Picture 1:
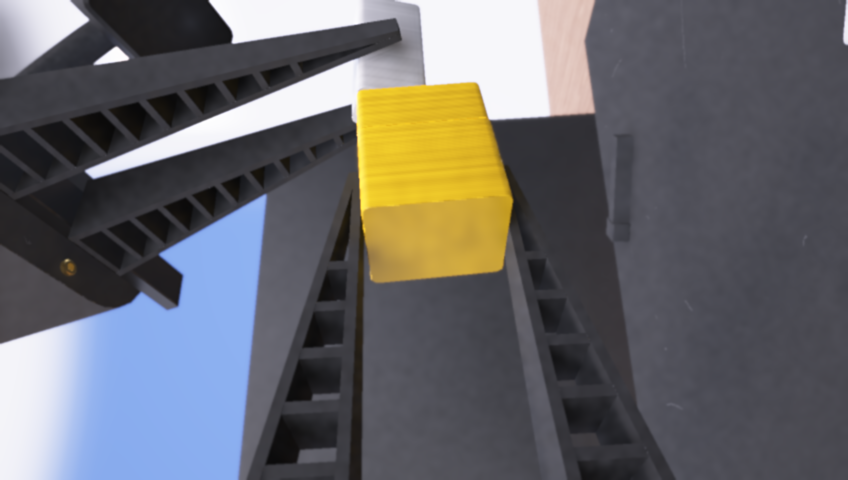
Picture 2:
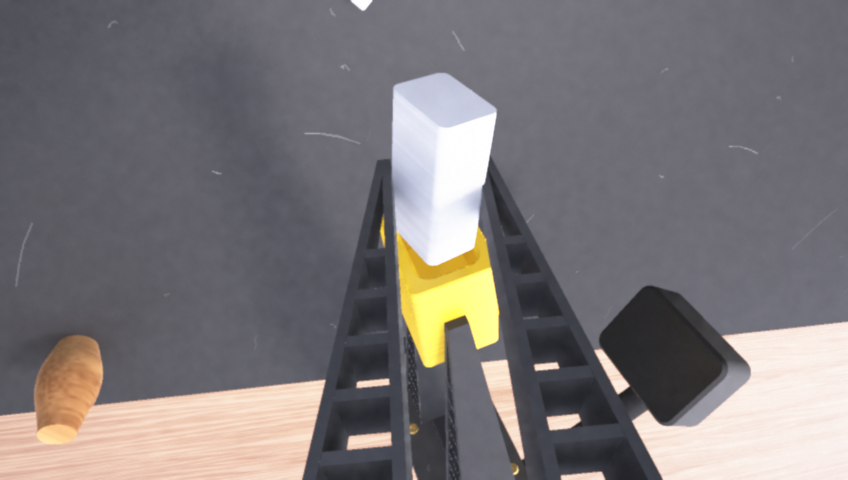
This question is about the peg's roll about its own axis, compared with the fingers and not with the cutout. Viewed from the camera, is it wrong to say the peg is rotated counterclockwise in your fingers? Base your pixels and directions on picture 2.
No

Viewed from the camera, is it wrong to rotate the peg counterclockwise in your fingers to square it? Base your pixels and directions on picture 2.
Yes

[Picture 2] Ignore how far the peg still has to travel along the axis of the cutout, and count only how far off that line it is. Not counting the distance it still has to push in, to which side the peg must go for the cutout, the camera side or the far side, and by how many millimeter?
To the far side, 7.3 mm.

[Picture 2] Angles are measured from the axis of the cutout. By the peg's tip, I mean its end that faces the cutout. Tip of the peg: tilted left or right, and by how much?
Left by 9.1°

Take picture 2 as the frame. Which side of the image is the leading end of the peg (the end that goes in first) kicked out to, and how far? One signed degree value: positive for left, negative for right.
9.1°

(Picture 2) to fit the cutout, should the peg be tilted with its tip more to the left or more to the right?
right

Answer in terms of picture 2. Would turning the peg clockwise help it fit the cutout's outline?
Yes.

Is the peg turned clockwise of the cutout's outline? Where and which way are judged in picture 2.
No.

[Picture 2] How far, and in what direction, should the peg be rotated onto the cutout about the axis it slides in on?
13.8 degrees clockwise

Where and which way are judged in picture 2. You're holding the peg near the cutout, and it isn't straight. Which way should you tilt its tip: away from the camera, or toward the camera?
away

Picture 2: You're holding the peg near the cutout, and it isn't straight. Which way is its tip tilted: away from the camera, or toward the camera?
toward

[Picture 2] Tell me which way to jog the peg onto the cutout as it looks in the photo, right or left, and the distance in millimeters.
Right, 0.9 millimeters
